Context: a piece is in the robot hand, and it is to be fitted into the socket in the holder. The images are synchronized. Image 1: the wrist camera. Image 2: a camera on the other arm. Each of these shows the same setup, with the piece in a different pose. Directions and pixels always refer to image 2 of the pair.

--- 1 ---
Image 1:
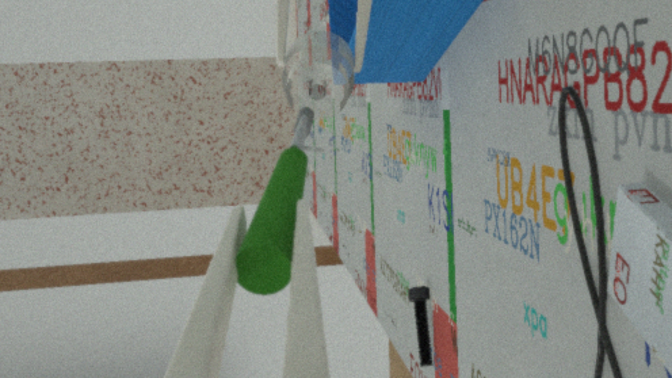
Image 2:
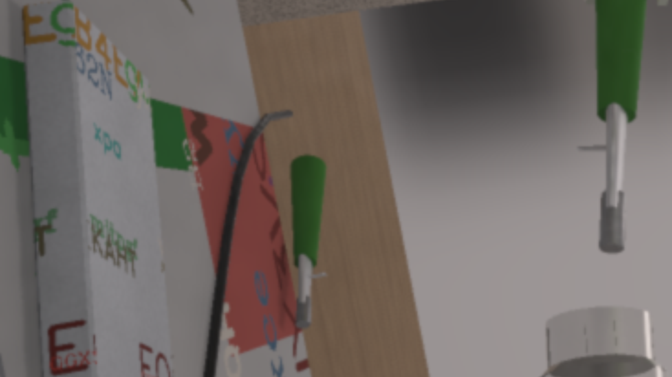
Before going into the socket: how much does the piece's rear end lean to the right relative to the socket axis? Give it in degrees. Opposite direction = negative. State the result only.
5

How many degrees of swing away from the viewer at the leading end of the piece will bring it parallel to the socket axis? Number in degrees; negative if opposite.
3

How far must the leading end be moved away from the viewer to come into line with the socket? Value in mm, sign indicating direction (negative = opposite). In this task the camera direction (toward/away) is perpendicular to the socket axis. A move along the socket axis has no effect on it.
-1.1

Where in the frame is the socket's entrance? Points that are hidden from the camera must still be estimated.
(599, 321)

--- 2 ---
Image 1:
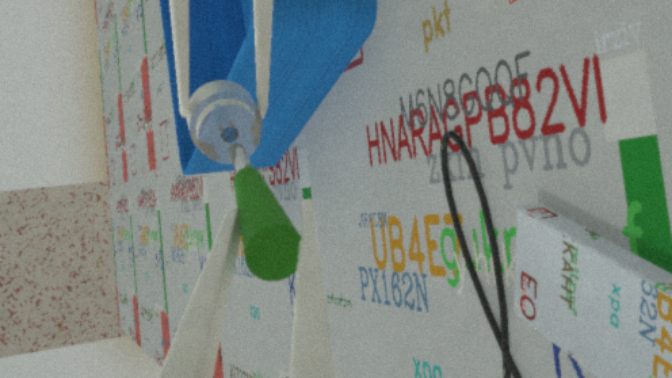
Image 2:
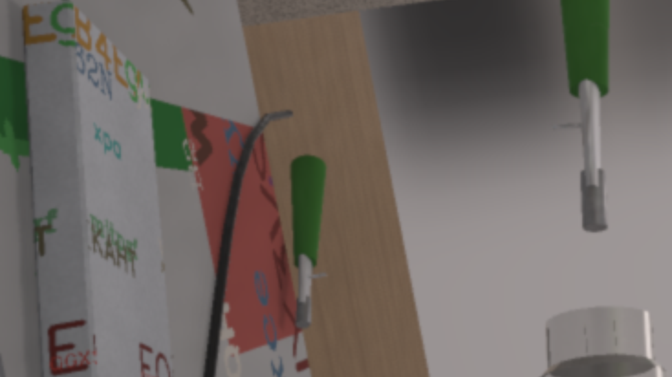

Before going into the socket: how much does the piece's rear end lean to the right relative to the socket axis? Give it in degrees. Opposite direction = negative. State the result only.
0

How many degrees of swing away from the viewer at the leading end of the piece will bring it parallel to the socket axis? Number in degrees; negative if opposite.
0

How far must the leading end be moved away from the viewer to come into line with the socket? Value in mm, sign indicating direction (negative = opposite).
0.1

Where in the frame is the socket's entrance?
(599, 321)
